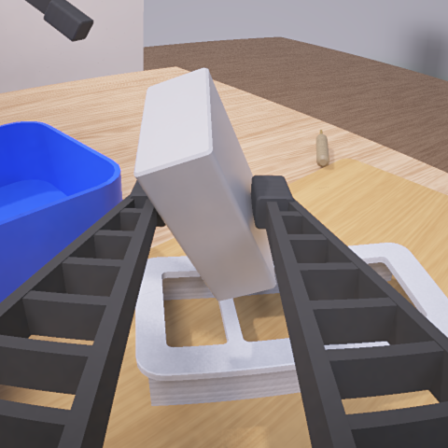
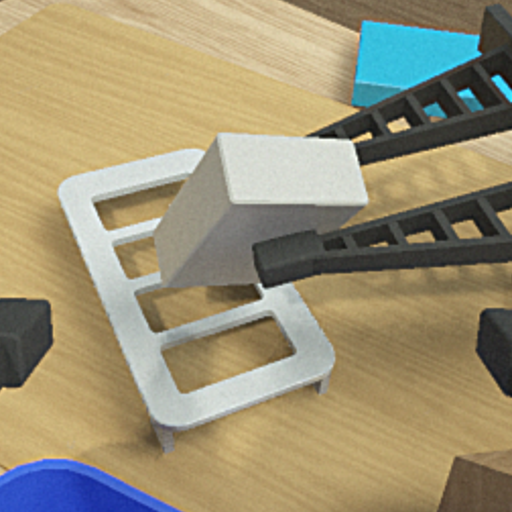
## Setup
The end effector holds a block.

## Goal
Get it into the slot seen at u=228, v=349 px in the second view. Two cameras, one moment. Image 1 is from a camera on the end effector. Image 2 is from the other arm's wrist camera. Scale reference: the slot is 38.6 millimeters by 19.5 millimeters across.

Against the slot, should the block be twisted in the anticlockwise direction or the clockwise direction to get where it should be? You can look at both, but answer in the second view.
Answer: anticlockwise

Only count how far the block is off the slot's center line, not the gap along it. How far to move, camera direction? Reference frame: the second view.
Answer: 14.6 mm toward the camera.

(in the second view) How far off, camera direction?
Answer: 14.6 mm too far from the camera.

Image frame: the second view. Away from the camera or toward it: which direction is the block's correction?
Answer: Toward the camera.

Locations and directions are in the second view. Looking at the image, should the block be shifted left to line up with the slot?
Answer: No

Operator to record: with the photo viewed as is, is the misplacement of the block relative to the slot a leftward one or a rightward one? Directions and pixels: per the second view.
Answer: Leftward

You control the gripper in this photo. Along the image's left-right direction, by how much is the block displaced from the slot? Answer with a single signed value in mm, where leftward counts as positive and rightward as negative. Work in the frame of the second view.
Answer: +3.6 mm

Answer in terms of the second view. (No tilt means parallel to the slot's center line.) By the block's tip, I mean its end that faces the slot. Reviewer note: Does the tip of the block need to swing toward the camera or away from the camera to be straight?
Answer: The tip needs to swing 18.2° toward the camera.

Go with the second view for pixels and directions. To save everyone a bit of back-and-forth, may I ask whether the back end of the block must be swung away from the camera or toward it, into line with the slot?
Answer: Away

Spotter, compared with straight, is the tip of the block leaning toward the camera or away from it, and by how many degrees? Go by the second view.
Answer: Away from the camera, 18.2°

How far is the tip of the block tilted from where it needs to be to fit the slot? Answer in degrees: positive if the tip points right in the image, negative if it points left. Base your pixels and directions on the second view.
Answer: -20.8°
